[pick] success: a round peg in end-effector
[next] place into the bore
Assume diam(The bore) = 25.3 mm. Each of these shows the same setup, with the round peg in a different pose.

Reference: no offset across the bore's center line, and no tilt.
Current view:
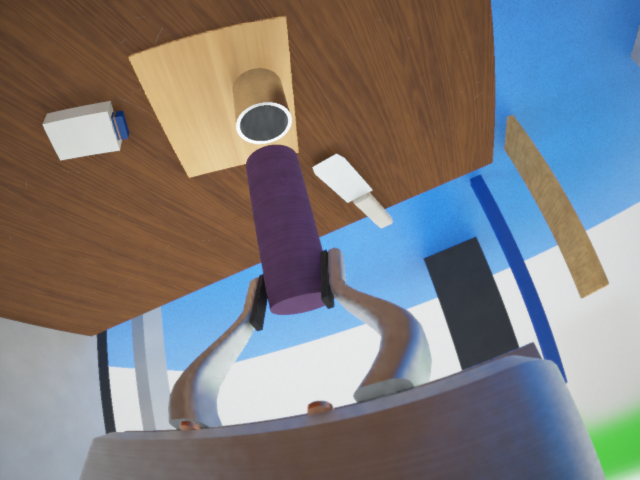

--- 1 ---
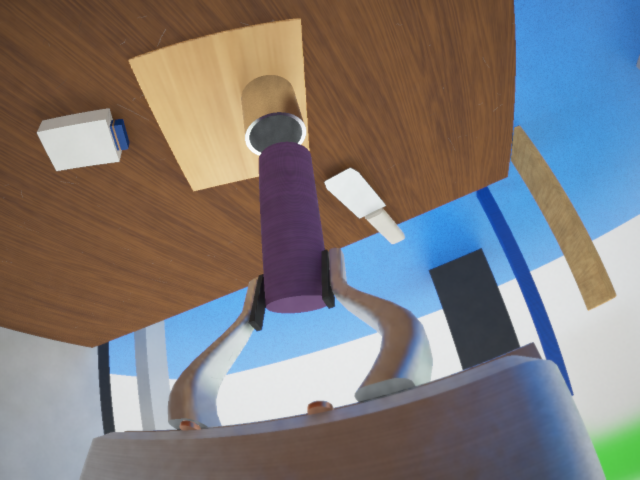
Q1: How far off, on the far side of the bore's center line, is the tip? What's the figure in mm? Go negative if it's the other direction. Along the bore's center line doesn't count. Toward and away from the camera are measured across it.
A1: 5.4
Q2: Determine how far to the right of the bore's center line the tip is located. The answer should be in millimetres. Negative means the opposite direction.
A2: 1.7
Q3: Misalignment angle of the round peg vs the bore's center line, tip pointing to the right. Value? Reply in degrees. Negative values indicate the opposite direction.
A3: 6
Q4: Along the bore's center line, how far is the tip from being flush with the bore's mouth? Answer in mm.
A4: 11.3 mm

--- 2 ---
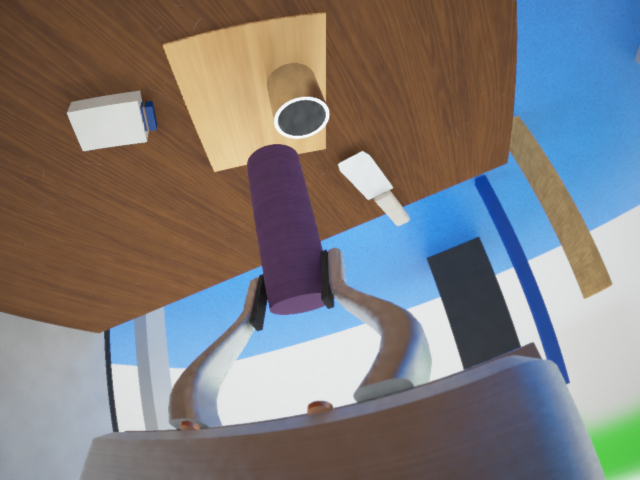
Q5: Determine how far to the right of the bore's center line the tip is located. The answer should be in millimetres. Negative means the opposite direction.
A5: -18.6
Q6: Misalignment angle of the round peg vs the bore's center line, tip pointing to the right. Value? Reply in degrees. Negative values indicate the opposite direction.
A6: 0
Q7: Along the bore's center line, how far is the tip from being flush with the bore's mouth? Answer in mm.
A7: 25.7 mm

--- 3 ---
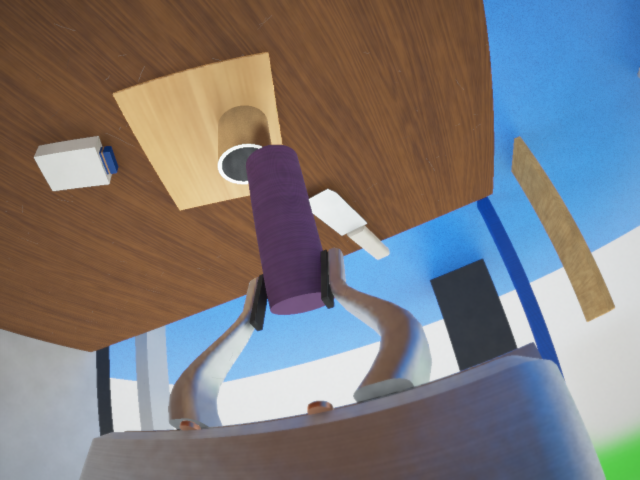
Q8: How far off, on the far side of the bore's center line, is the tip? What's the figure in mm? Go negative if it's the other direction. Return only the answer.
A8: -10.4
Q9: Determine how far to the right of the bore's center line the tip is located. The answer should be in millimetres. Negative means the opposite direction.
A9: 12.4
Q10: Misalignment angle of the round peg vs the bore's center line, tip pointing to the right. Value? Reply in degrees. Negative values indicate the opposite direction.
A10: -2
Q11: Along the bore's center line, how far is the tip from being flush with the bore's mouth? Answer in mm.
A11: 10.9 mm

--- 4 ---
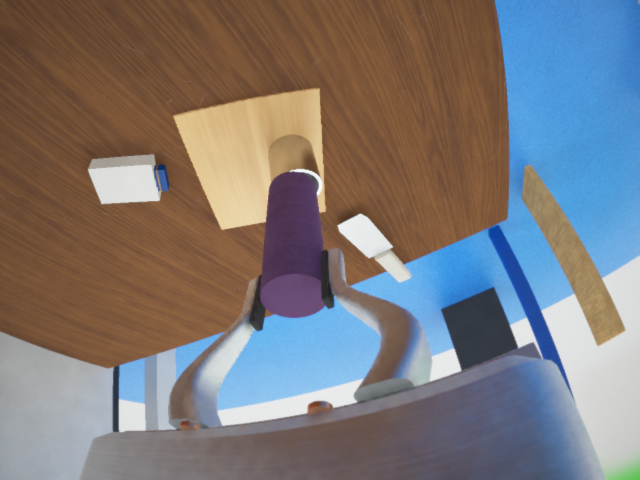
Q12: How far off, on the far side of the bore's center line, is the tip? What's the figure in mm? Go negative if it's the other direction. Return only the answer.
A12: -12.7
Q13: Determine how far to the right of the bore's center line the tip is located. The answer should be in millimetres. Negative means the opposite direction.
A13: -2.7
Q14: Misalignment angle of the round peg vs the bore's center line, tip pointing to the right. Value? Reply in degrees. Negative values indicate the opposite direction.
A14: 5
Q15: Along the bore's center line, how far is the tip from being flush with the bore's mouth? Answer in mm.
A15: 14.4 mm

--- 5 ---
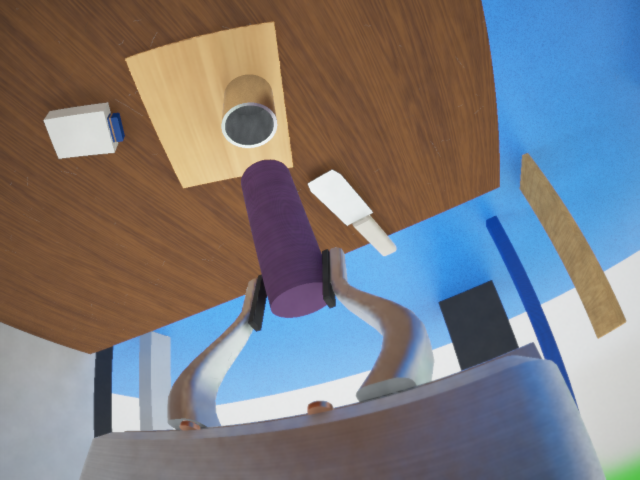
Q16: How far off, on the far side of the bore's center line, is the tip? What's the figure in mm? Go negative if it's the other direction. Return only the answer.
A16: 13.5
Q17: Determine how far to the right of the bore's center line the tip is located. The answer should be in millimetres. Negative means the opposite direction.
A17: 6.1
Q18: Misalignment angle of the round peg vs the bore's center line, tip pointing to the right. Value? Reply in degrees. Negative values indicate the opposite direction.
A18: -7
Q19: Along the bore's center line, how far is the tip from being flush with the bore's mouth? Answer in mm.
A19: 26.6 mm

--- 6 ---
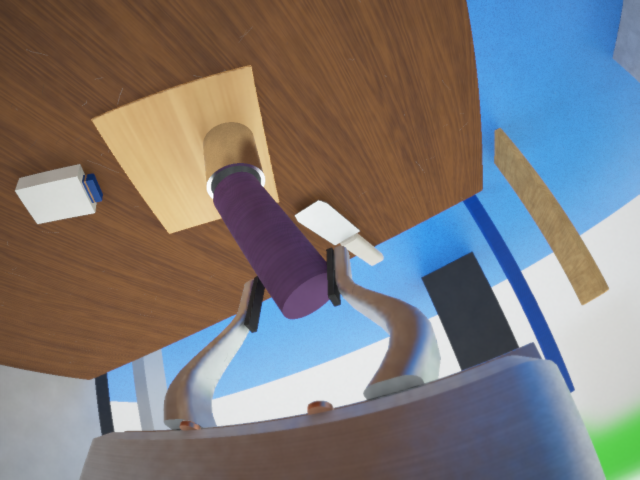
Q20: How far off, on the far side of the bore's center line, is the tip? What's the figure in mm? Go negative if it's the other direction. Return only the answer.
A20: 1.9
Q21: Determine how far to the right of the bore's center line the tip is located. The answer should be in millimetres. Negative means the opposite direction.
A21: -0.7
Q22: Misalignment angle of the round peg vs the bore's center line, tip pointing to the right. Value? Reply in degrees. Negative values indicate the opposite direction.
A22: -16
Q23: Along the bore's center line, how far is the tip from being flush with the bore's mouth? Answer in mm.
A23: 4.0 mm

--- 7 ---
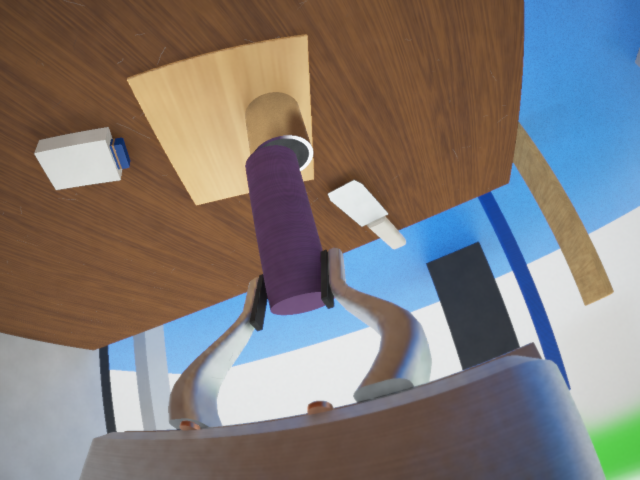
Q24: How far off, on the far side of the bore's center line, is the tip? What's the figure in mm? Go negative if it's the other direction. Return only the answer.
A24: 1.9
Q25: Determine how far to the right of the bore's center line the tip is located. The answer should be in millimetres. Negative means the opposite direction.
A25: -5.5
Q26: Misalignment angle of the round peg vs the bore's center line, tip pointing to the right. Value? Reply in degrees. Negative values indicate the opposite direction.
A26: -1
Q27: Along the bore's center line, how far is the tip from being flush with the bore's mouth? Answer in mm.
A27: 0.3 mm
